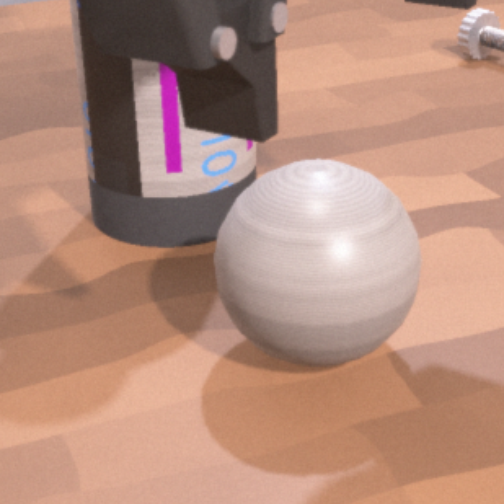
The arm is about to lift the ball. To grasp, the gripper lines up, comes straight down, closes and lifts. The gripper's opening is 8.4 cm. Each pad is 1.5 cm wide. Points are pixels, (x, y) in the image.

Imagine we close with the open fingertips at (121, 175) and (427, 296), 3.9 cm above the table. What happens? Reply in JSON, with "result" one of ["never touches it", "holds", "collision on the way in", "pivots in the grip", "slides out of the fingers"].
{"result": "slides out of the fingers"}
